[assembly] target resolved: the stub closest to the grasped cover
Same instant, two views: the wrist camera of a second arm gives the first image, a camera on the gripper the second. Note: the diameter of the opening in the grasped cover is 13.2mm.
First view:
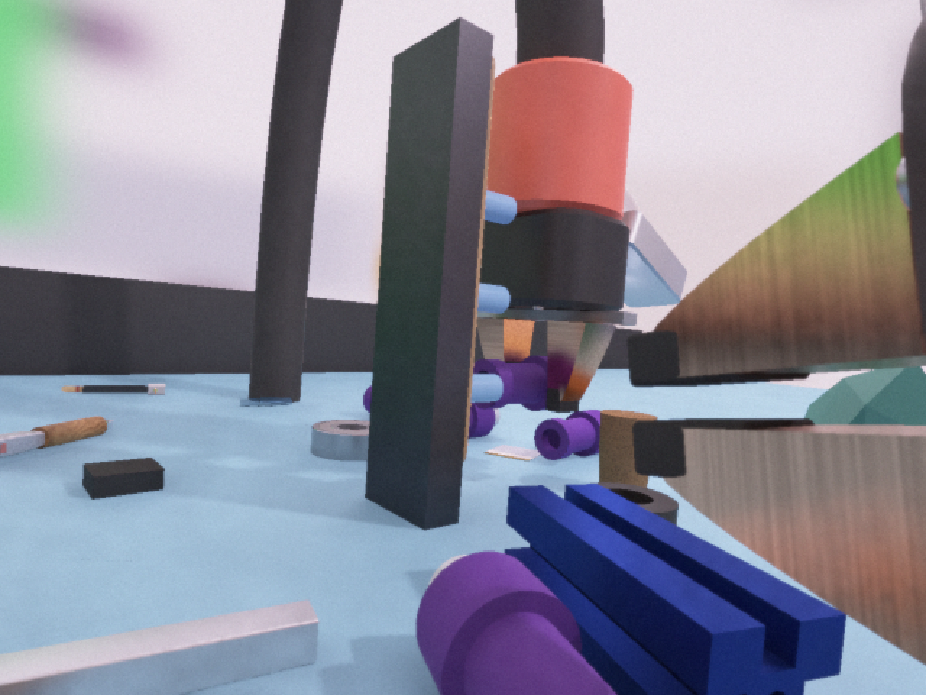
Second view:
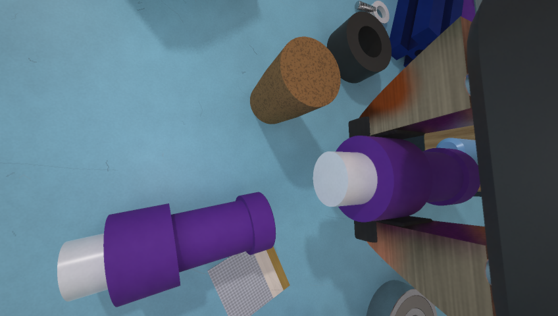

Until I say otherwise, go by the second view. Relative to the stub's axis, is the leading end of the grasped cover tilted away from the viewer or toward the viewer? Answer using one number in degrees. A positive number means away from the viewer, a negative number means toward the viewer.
0.0

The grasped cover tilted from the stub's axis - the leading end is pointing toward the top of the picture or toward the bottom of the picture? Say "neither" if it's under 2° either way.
neither

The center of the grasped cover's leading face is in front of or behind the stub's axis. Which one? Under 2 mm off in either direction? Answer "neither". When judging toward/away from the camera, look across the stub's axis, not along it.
neither

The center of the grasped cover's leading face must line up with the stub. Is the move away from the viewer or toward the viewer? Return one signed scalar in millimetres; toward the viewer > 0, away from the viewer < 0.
-1.3

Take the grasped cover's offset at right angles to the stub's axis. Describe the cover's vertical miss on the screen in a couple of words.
Too far down

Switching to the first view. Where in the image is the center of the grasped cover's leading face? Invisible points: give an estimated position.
(483, 384)

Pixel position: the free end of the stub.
(496, 387)

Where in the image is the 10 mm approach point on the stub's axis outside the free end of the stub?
(512, 387)

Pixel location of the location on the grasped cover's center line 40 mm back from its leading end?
(540, 383)

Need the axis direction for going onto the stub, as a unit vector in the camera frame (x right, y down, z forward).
[-0.76, -0.02, -0.64]

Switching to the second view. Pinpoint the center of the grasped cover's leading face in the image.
(448, 176)

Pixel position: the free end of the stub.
(447, 151)

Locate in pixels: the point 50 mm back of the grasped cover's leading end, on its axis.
(362, 178)

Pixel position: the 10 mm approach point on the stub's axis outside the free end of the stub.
(433, 150)

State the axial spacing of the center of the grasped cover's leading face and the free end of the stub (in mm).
1.5 mm

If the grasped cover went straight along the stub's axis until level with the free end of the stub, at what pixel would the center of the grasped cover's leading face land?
(450, 176)

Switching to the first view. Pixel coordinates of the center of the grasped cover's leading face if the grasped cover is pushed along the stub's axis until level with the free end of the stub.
(480, 384)
